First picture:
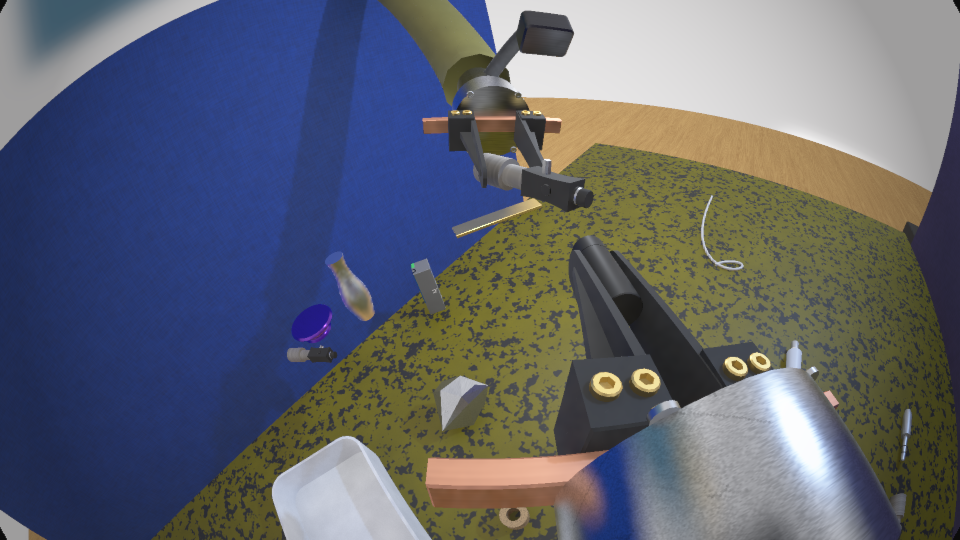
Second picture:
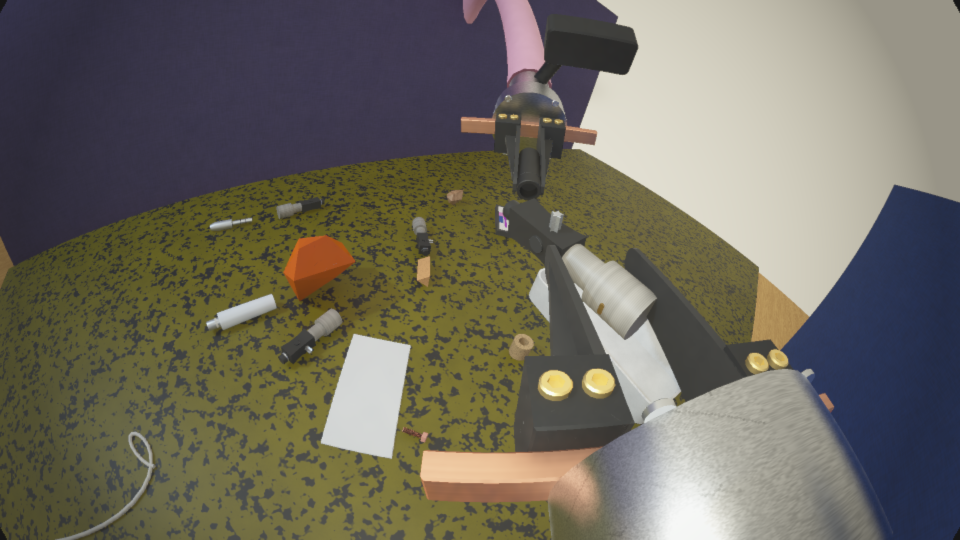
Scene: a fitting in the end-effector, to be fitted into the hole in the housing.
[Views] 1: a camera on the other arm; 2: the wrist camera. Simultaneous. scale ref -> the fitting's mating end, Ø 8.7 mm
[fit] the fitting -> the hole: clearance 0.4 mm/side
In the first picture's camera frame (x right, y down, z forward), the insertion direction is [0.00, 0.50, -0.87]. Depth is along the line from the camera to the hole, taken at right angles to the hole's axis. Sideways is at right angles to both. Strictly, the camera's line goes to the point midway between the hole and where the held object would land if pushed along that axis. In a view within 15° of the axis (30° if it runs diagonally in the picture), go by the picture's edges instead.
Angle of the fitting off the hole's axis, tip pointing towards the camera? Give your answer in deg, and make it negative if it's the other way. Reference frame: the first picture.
-31
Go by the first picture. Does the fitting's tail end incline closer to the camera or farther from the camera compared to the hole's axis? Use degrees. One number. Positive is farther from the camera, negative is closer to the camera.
-31
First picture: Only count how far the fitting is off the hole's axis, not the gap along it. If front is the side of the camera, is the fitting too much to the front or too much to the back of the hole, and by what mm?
Too much to the front, 2 mm.
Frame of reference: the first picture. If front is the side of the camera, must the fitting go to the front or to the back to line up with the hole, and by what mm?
To the back, 2 mm.
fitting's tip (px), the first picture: (589,199)
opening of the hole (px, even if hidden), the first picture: (587,250)
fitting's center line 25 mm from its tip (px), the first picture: (547,186)
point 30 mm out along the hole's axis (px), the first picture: (569,221)
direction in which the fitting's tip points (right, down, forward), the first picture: [0.66, 0.39, -0.64]
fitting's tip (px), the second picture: (510,208)
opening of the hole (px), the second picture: (528,190)
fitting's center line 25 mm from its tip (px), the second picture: (549,240)
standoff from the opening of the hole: 32 mm
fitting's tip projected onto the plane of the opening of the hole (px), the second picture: (513,172)
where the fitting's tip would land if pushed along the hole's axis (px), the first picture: (612,226)
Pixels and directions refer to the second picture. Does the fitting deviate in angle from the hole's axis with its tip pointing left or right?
left
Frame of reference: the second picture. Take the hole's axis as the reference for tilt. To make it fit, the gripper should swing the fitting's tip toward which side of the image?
Right
